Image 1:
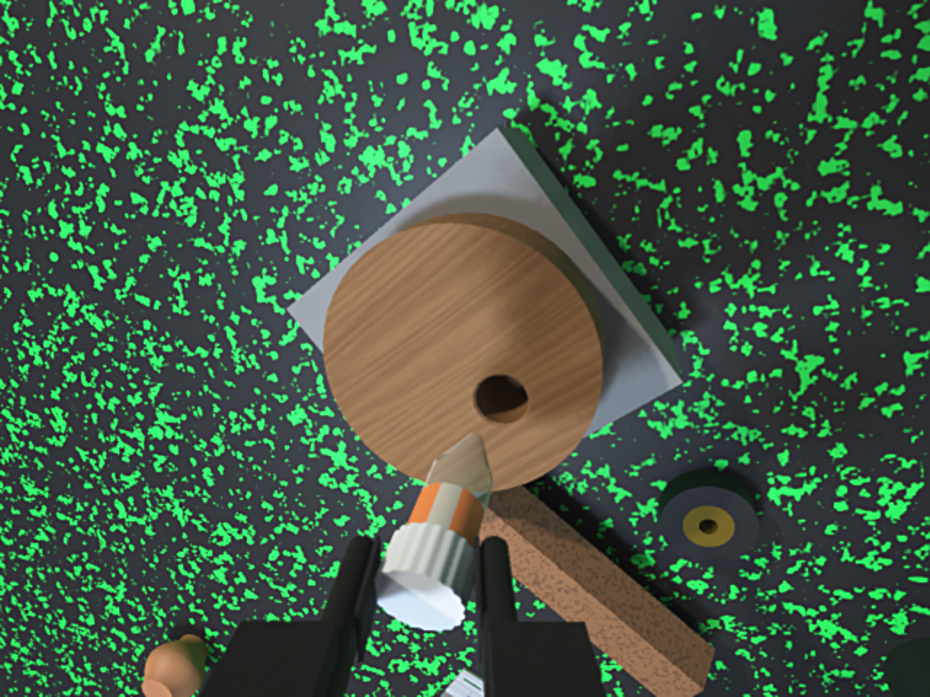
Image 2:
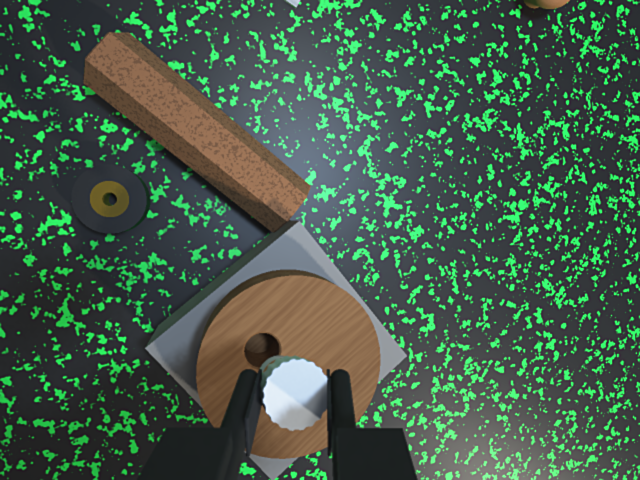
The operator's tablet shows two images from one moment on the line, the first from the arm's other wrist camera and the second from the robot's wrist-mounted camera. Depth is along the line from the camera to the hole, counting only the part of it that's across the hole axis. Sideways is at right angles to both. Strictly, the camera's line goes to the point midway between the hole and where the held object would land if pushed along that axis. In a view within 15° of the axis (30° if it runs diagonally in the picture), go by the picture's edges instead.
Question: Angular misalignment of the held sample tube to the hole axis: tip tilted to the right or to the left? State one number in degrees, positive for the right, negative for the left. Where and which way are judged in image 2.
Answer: -5

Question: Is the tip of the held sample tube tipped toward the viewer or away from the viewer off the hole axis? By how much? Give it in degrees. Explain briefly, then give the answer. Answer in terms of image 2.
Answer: Tip at [273, 372]
50 mm back along its center line: [293, 390]
If it were straight, that would be at [290, 425]
The difference has a component of 29.6 px toward the viewer
At about 2.69 px/mm, that's 29.6 / 2.69 = 11.0 mm
Its back end leans asin(11.0 / 50) = 13° that way, so its tip points away from the viewer
So: Away, 13 degrees

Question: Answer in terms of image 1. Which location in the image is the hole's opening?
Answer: [501, 400]

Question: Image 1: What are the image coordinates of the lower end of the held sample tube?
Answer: [475, 438]

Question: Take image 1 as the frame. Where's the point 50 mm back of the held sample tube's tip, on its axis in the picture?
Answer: [426, 575]

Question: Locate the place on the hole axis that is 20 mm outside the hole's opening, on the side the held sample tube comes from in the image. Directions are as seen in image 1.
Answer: [490, 426]

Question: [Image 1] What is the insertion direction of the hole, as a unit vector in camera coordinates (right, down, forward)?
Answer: [0.24, -0.34, 0.91]

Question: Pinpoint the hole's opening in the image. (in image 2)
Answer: [262, 350]

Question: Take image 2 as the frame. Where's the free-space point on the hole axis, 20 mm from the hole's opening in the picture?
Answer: [266, 363]

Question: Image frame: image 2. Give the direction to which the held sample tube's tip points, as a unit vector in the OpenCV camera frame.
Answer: [-0.25, 0.18, 0.95]

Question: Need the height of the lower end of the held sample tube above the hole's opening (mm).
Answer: 30.2 mm

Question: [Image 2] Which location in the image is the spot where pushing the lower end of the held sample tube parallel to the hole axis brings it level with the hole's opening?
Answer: [266, 351]

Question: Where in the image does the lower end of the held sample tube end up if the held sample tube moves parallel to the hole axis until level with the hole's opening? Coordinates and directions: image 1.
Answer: [494, 397]
